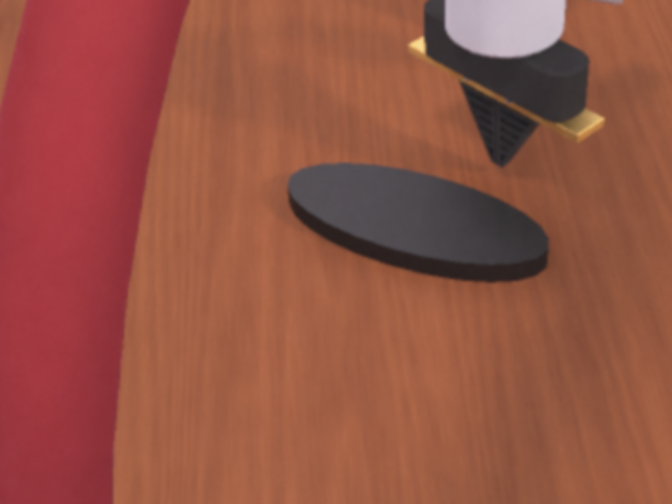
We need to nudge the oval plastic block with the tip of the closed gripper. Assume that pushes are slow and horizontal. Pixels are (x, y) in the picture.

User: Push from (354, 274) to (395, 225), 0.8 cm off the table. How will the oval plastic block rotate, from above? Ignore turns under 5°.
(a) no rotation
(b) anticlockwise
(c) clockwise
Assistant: c
